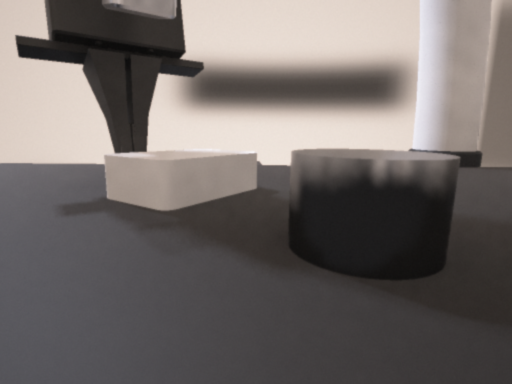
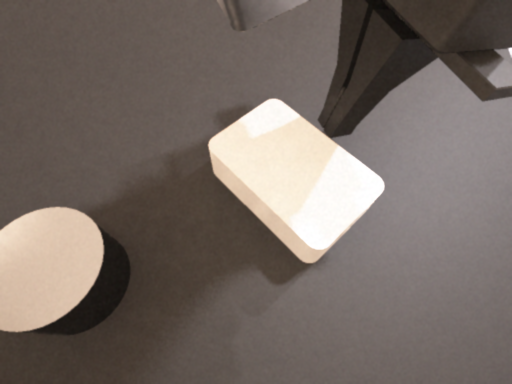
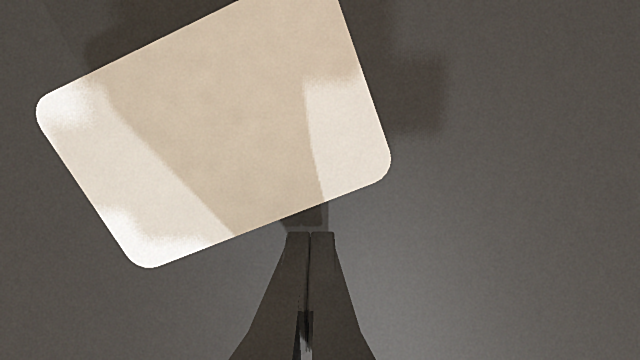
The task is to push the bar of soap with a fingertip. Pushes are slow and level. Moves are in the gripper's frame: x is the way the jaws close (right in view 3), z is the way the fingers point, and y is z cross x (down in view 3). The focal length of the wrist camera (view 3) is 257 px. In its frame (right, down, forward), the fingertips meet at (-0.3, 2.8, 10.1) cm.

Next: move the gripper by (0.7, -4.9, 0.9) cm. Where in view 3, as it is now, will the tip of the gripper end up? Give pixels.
(328, 121)

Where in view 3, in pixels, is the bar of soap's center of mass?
(232, 136)

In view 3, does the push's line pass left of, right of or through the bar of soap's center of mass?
Right of it

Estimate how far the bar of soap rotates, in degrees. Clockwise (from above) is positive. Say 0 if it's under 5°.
-32
